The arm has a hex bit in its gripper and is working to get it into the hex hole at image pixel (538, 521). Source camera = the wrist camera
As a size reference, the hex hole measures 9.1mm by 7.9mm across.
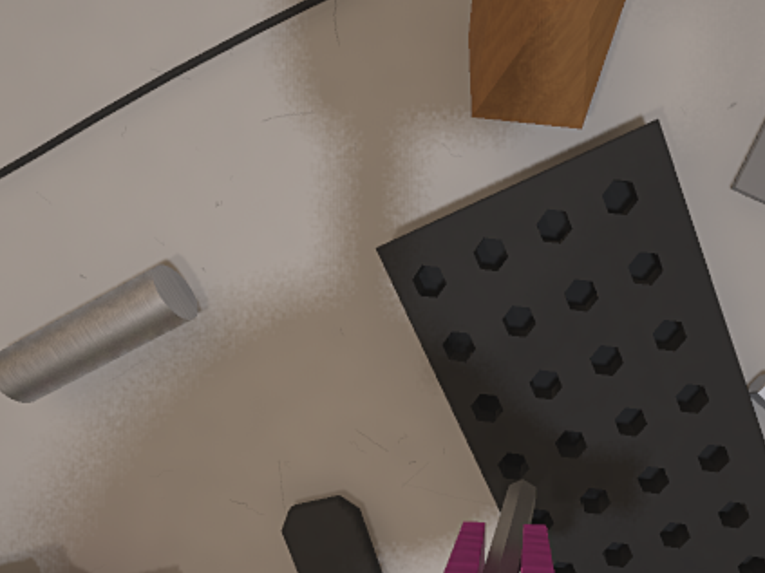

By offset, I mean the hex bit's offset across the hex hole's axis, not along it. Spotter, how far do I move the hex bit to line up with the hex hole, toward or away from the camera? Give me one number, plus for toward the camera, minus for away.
-13.2 mm
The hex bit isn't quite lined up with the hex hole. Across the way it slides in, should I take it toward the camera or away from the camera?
away
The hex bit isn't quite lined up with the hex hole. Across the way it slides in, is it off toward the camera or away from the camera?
toward
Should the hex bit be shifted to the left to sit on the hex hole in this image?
No
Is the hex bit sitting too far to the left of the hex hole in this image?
Yes
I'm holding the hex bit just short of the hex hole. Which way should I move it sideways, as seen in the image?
Right.
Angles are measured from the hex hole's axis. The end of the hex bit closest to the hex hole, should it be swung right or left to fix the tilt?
It should be swung left.
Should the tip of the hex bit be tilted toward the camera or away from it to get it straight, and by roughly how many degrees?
Away from the camera, 3°
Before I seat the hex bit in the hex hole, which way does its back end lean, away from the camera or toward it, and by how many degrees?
Away from the camera, by 3 degrees.
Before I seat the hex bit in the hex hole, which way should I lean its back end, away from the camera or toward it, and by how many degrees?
Toward the camera, by 3 degrees.
